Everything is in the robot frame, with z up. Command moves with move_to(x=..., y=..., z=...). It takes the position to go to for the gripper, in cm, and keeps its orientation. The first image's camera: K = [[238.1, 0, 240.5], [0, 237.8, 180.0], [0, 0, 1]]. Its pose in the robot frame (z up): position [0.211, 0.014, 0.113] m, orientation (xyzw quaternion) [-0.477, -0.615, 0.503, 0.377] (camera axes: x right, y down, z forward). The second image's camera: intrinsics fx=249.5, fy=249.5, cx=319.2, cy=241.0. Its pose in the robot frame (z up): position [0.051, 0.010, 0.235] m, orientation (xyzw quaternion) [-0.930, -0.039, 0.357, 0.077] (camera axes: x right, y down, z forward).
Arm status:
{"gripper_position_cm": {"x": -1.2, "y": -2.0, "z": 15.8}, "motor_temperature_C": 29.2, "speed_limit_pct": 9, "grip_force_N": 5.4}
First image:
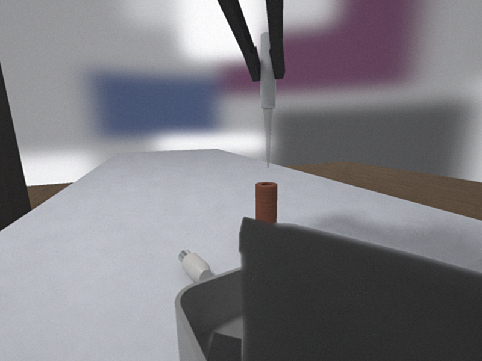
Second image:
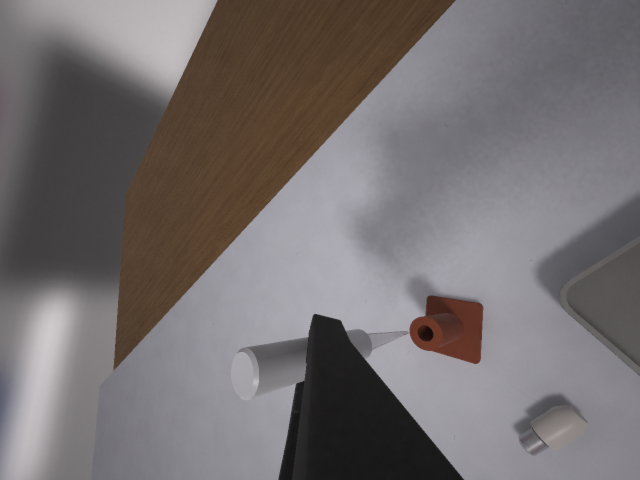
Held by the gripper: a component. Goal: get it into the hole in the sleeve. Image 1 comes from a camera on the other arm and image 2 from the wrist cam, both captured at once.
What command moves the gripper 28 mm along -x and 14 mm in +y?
move_to(x=-4.0, y=-0.6, z=15.8)
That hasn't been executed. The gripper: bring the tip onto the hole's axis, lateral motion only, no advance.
move_to(x=-0.6, y=-2.1, z=15.8)
